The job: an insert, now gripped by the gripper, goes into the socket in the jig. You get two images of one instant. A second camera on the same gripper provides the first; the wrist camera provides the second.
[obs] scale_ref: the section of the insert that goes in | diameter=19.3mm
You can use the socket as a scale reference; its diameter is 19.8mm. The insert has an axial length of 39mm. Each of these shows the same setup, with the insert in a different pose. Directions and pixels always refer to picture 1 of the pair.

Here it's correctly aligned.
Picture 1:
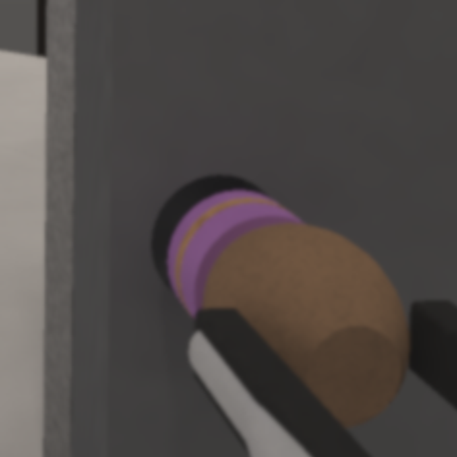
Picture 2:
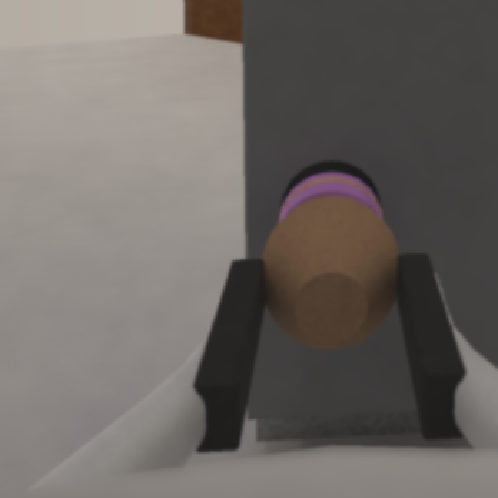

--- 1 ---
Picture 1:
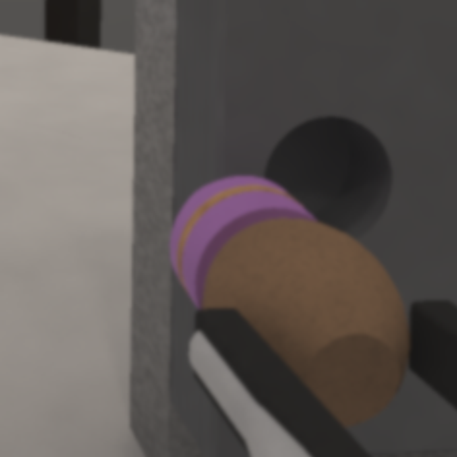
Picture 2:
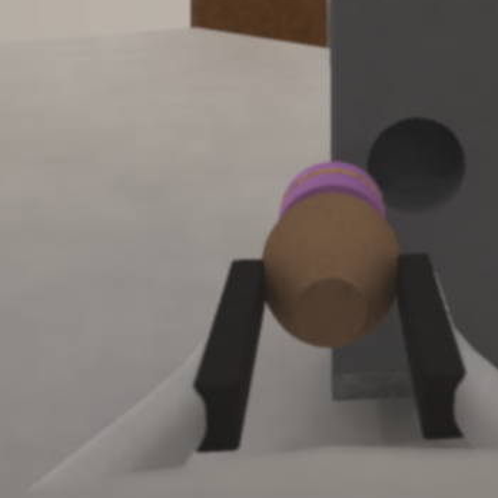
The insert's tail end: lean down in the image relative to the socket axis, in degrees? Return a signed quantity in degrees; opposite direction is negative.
+5.1
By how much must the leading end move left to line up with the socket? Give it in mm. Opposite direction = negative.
-17
